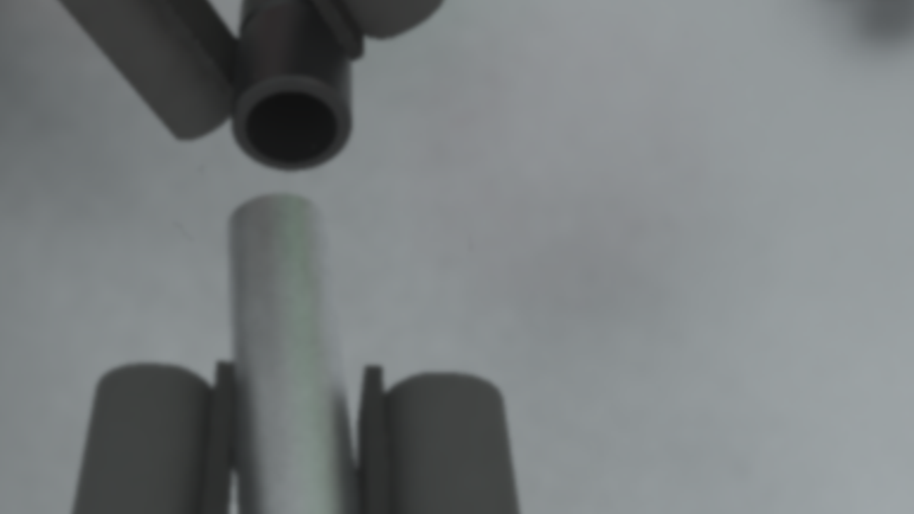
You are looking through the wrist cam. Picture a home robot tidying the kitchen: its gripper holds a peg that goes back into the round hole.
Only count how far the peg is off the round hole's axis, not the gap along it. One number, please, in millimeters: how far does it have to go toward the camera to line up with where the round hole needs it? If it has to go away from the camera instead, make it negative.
-3 mm

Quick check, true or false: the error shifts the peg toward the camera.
True

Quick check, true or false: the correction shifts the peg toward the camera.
False

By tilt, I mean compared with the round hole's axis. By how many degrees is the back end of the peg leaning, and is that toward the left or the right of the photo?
5°, toward the right.

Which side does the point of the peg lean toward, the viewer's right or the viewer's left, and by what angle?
The viewer's left, 5°

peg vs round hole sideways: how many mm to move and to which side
1 mm, right

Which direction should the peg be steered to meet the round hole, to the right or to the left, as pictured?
It should be steered to the right.

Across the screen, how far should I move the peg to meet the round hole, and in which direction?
1 mm to the right
